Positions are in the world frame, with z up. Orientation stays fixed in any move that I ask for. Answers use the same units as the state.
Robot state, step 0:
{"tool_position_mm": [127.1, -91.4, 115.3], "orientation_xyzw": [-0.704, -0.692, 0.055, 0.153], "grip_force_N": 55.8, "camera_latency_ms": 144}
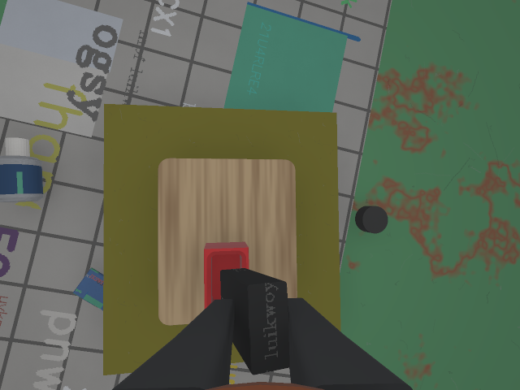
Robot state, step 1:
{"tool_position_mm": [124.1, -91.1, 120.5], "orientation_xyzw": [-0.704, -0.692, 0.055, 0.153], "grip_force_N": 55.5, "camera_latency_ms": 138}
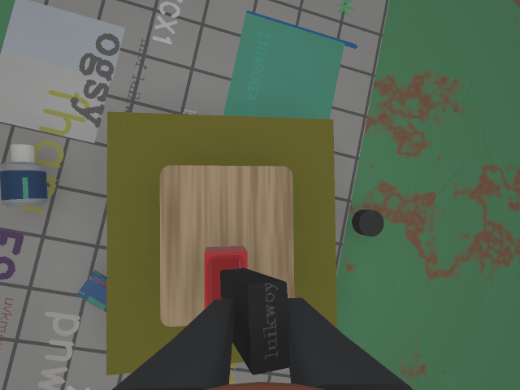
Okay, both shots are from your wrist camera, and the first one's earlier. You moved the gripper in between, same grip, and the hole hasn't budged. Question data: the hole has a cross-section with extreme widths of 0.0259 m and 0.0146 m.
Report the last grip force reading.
55.5 N

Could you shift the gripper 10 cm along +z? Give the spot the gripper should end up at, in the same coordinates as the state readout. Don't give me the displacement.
[124.1, -91.1, 220.5]
